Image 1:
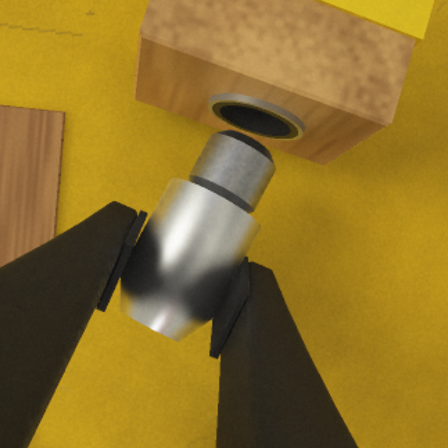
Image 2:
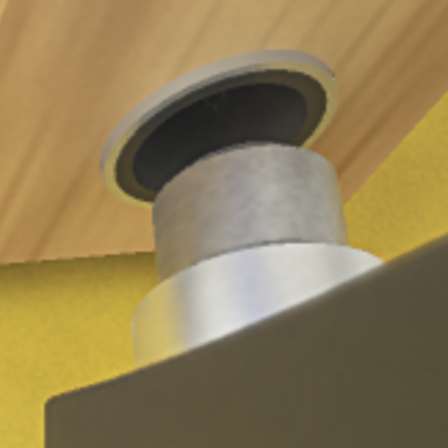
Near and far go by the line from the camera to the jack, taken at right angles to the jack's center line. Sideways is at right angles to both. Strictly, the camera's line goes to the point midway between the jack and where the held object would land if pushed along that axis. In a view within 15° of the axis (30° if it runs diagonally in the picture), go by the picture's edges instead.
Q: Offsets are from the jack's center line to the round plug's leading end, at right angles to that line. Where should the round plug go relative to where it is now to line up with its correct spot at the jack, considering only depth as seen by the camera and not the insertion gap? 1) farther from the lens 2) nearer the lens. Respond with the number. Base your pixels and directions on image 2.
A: 1
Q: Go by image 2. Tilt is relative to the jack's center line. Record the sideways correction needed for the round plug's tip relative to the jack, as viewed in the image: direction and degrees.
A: Left, 9°
